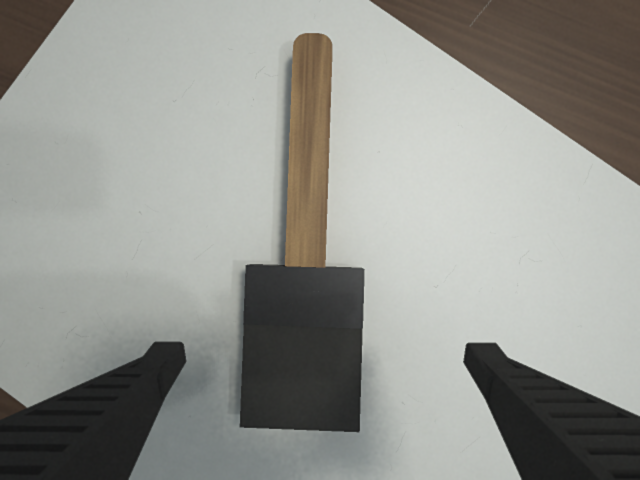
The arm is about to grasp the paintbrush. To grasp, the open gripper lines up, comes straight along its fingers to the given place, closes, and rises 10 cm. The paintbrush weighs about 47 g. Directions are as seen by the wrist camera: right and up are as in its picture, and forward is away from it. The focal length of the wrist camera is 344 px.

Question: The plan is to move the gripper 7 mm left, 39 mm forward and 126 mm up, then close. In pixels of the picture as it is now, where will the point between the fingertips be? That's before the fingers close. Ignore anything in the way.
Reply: (306, 1)

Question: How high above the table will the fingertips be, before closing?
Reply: 32 mm

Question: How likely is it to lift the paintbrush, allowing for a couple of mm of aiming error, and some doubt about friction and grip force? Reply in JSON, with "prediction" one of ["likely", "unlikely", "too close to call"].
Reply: {"prediction": "unlikely"}

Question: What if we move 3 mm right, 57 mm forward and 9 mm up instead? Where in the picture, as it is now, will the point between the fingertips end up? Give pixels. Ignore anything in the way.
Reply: (329, 290)

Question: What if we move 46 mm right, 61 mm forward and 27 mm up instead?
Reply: (422, 250)

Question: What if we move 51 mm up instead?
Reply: (324, 171)

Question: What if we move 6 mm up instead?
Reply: (324, 332)

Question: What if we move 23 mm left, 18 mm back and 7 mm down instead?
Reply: (224, 409)
